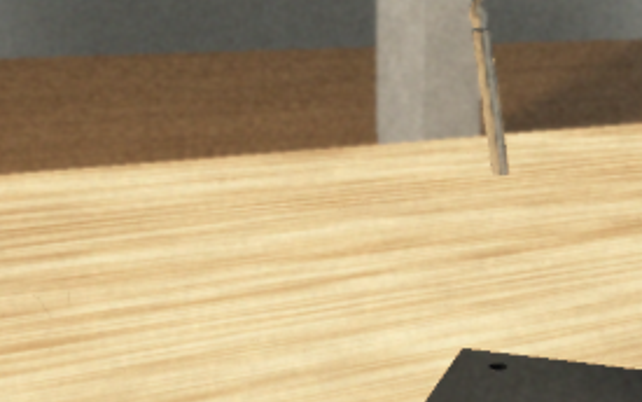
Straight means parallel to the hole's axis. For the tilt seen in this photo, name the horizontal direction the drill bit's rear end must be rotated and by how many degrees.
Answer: Right, 9°

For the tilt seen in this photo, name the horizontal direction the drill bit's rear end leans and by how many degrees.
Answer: Left, 9°

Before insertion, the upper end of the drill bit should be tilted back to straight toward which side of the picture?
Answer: Right
